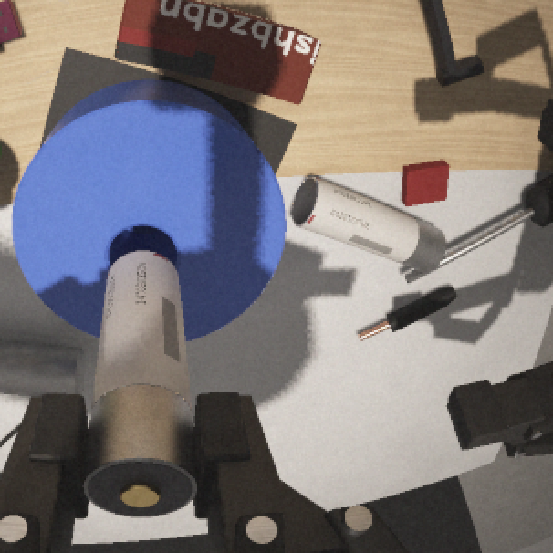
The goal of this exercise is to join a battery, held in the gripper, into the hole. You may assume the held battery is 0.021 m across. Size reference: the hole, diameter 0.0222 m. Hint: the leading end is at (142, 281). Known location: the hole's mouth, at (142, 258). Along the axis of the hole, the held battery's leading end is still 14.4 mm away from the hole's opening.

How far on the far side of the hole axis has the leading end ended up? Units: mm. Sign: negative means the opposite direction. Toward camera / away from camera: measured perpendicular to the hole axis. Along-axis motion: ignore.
-0.5
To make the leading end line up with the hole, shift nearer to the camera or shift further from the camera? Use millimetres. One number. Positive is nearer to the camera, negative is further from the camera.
-0.5
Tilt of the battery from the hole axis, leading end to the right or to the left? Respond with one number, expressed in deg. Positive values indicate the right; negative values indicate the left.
0
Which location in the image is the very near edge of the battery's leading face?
(143, 250)
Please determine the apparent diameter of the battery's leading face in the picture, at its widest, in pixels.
71 px
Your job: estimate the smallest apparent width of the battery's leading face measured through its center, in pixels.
60 px
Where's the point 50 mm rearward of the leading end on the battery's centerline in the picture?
(141, 411)
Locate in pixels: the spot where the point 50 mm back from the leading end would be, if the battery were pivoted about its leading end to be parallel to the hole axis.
(141, 411)
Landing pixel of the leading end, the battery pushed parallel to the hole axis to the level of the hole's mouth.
(143, 256)
